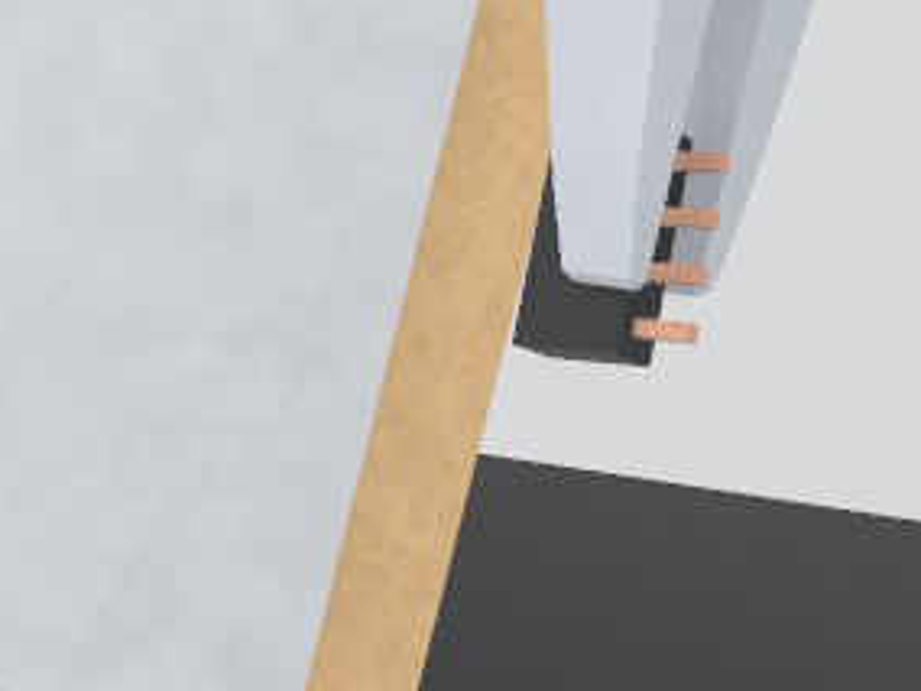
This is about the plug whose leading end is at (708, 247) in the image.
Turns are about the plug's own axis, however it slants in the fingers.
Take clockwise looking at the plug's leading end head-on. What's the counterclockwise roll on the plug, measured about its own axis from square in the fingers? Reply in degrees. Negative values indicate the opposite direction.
-9.8
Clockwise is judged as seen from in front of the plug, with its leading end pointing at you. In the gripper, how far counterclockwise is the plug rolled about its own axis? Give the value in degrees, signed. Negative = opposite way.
-9.8
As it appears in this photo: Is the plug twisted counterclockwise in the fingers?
no
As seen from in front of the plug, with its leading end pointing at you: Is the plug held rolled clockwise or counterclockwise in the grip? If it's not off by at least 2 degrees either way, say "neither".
clockwise
